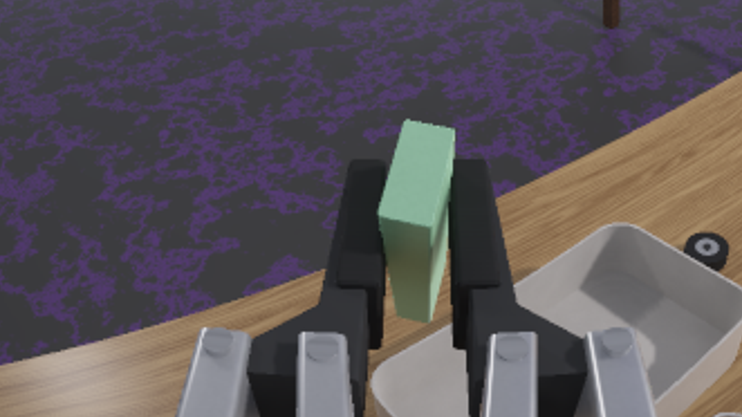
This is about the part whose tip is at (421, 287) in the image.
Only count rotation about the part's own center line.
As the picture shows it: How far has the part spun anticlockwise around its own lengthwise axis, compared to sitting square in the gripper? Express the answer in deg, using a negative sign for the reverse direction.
-13
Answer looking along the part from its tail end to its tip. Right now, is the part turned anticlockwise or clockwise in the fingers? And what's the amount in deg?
Clockwise, 13 degrees
